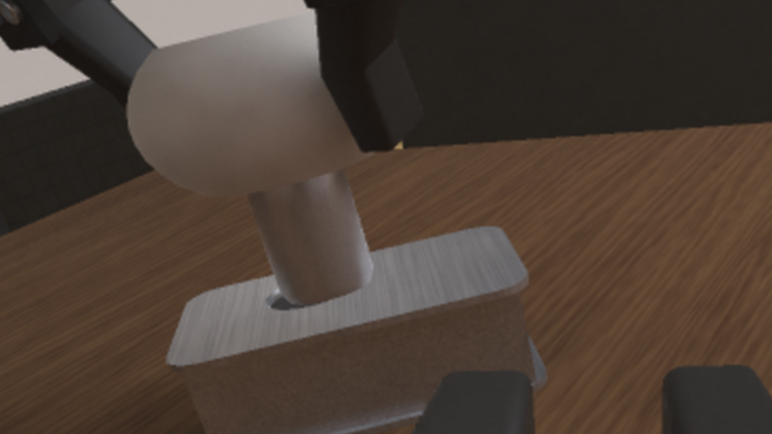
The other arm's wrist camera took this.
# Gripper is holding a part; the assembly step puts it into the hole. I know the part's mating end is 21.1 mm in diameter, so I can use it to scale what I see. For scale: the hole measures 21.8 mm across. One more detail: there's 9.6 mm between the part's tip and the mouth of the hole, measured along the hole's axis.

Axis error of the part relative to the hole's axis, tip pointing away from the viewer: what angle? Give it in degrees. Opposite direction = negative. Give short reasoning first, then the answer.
If it were straight, the part would be seen about 72° from end-on
It's seen about 76° from end-on
Its rear end leans 76 - 72 = 4° away from the viewer, so its tip points toward the viewer
Answer: -4

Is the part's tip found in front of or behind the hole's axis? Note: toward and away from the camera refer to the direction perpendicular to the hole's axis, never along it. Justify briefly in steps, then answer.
Tip at [330, 288], hole at [310, 290]
Gap along the axis ≈ 9.6 mm
Pushed straight in, it lands at [342, 327]
Its miss has a component of 44.1 px toward the viewer
Scale that way ≈ 1.4 px/mm
Offset = 44.1 / 1.4 = 31.5 mm
Answer: in front
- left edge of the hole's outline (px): [268, 302]
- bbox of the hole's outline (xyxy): [268, 273, 352, 308]
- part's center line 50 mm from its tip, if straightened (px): [257, 49]
